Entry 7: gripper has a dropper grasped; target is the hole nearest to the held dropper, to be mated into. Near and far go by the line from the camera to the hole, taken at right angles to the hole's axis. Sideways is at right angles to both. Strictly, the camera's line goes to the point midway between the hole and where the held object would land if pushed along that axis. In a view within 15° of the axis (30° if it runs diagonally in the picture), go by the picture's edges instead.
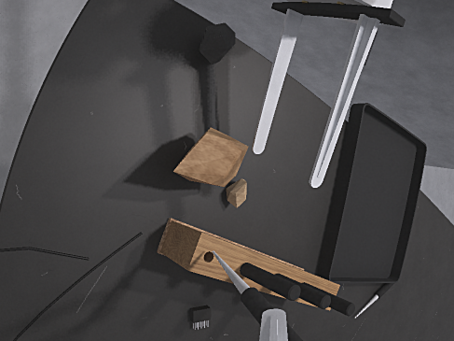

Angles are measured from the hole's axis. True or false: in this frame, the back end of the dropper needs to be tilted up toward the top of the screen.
True
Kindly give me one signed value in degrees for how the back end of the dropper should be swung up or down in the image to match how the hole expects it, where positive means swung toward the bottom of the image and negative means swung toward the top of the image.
-14°
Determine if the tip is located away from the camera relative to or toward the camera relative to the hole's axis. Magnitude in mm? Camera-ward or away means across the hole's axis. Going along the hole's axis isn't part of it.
Toward, 3.8 mm
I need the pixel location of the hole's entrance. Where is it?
(208,257)
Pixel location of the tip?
(213,251)
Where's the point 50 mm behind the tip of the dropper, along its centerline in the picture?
(244,290)
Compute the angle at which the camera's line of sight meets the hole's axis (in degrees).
32°
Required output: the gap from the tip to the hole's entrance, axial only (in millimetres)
8.2 mm
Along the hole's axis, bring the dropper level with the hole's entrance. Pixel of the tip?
(207,249)
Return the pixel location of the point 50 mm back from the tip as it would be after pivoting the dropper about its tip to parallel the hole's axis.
(254,271)
